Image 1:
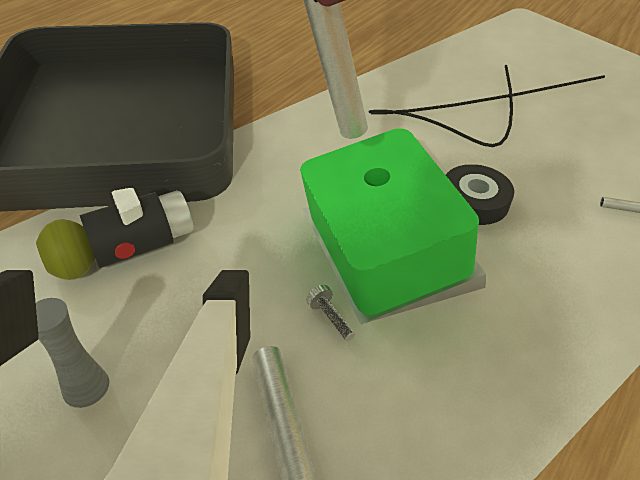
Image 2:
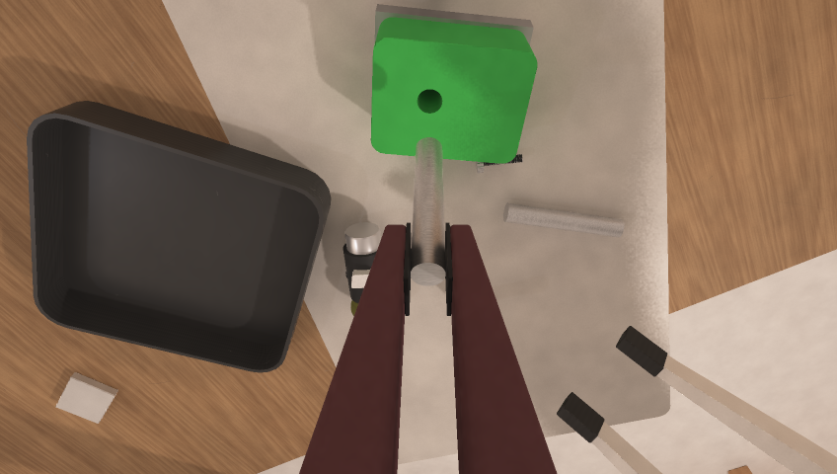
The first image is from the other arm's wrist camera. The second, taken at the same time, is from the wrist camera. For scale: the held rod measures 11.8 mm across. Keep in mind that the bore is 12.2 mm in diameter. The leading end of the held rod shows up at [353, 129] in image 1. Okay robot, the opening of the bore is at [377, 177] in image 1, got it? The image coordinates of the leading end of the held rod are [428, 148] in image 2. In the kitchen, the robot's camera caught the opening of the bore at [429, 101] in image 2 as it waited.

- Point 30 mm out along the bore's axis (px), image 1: [371, 125]
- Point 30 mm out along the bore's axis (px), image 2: [429, 129]
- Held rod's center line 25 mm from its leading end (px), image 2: [428, 184]
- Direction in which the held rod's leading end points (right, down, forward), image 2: [0.01, -0.70, 0.71]
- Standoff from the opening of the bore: 31.6 mm
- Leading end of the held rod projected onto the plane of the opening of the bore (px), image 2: [428, 117]
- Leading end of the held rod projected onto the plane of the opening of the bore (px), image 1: [360, 183]
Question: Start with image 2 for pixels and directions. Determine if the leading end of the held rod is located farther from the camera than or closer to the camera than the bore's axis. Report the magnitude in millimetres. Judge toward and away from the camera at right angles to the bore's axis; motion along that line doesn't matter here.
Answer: 8.2 mm farther
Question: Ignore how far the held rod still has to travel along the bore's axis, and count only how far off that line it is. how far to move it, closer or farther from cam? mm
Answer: closer, 8.2 mm
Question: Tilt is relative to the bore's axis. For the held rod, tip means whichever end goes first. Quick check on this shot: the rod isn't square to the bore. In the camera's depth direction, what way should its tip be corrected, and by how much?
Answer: Away from the camera, 6°
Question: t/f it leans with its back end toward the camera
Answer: false
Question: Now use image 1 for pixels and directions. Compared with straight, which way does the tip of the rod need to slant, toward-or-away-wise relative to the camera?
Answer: Toward the camera
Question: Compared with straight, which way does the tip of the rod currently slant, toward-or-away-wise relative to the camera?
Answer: Away from the camera
